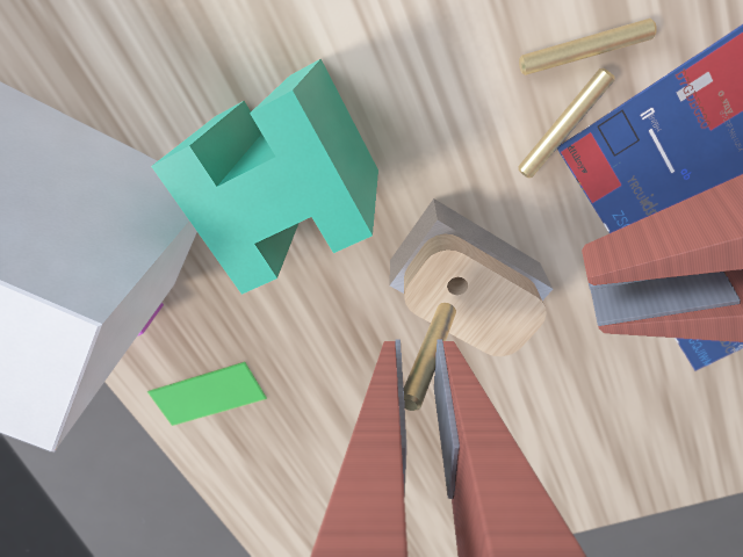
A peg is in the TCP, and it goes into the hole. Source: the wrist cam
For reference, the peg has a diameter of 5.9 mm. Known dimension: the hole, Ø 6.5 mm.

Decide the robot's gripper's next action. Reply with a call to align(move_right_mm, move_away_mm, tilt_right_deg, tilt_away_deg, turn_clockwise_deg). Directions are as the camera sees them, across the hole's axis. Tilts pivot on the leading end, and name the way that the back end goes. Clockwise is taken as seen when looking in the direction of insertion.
align(4.2, -3.0, 20, -6, 0)
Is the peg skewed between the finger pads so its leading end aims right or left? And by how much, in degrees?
Right, 20°
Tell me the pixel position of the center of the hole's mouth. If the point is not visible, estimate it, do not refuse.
(457,286)
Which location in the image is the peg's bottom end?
(447,308)
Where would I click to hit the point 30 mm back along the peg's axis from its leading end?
(419,380)
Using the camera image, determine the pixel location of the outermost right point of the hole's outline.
(467,284)
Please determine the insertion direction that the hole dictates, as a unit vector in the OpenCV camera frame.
[0.03, -0.47, 0.88]
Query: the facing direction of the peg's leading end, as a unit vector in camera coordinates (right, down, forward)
[0.34, -0.58, 0.74]
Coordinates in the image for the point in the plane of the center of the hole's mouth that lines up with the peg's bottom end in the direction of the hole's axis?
(445,296)
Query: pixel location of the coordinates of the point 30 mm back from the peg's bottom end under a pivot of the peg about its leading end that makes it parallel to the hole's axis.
(456,370)
